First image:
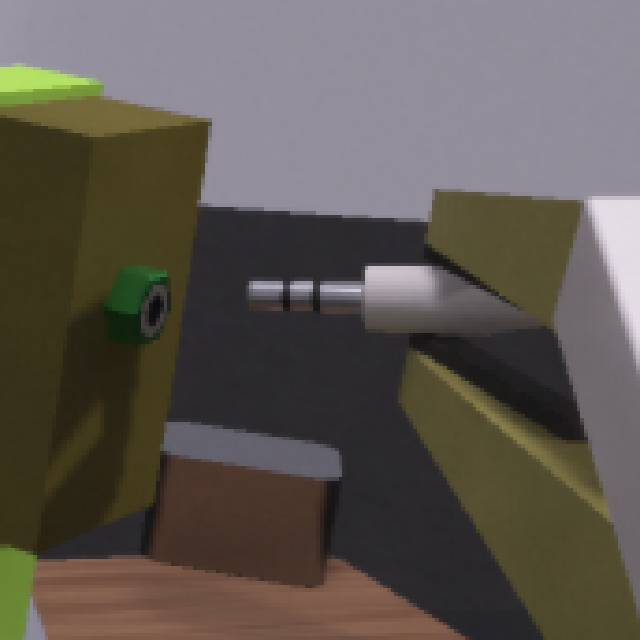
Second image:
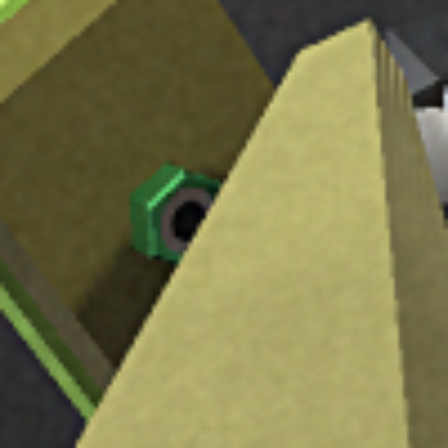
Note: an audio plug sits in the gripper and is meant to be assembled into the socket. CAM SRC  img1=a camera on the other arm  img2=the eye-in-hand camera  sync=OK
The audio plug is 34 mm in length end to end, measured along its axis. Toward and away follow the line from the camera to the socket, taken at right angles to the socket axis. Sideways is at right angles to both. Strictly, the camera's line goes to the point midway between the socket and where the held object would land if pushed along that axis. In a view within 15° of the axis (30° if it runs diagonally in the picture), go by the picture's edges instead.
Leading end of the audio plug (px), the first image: (248, 294)
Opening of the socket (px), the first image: (154, 310)
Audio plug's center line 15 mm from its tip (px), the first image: (375, 298)
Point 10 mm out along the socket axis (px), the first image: (228, 330)
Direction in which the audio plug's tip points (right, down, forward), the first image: [-0.95, -0.01, 0.31]
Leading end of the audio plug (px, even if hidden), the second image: (246, 187)
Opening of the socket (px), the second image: (189, 220)
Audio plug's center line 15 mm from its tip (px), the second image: (344, 170)
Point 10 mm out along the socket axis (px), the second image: (238, 245)
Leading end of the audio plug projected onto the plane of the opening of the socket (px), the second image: (196, 165)
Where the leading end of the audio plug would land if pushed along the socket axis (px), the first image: (173, 275)

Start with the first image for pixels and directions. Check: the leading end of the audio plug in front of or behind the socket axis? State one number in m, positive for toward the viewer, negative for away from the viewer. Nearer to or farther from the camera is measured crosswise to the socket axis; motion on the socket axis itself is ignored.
-0.0028

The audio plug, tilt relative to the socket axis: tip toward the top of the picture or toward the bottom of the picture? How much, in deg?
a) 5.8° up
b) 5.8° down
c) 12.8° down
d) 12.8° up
c

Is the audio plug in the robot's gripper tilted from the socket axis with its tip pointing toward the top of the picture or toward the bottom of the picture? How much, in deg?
Down, 12.8°

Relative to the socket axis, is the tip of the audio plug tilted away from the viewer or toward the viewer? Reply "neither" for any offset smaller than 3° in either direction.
Toward

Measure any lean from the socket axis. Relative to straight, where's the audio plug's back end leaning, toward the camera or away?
It's leaning away from the camera.

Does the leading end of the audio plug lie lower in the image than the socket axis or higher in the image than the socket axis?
Higher
